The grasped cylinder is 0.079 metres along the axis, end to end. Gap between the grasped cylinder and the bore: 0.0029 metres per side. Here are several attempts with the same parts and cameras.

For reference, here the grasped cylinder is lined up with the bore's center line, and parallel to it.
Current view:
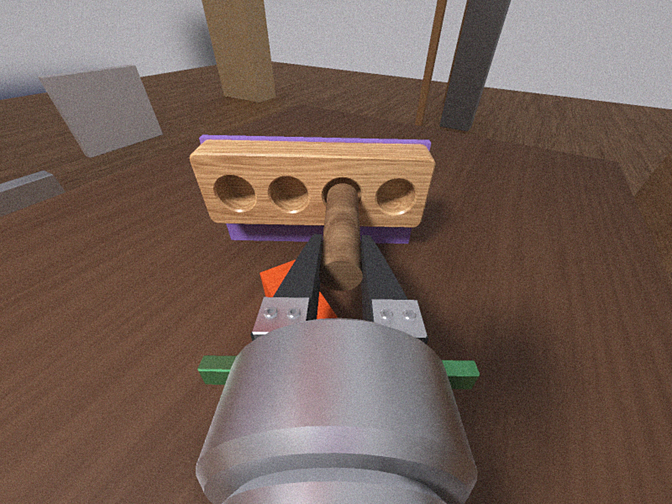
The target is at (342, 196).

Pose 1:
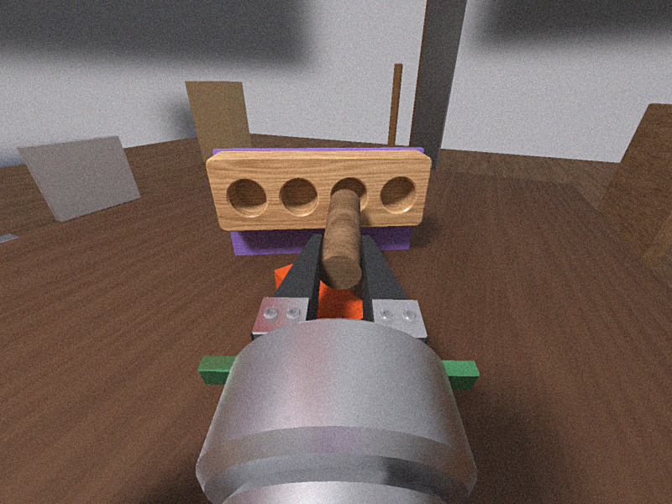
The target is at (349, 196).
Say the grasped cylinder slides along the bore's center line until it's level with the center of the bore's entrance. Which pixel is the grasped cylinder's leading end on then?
(343, 197)

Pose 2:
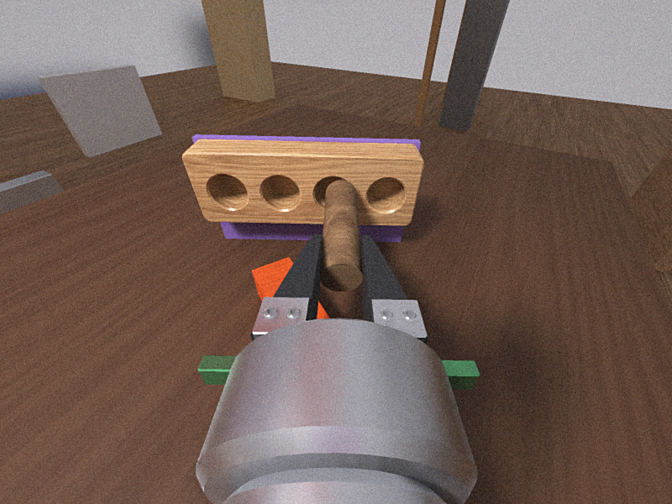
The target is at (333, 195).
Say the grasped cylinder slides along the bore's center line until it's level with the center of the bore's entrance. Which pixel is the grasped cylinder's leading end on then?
(341, 190)

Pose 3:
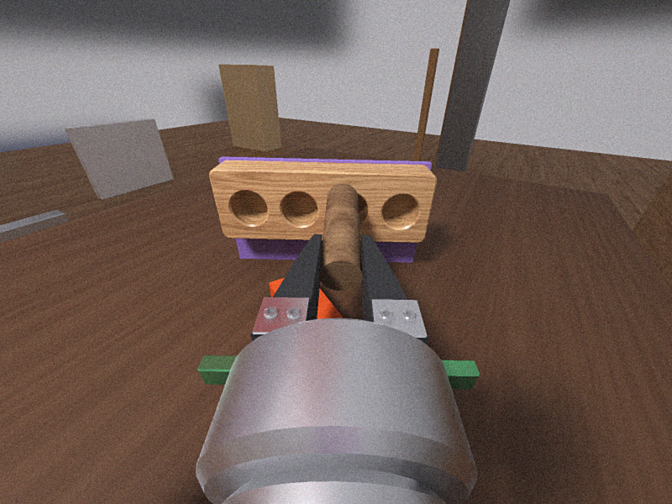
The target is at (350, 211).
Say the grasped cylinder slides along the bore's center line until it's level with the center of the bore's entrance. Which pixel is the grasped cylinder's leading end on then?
(342, 194)

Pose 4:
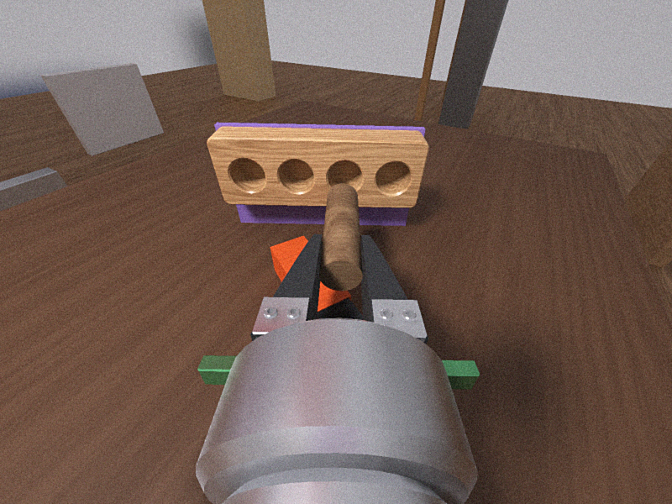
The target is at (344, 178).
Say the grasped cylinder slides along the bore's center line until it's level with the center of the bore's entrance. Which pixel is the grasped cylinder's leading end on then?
(342, 178)
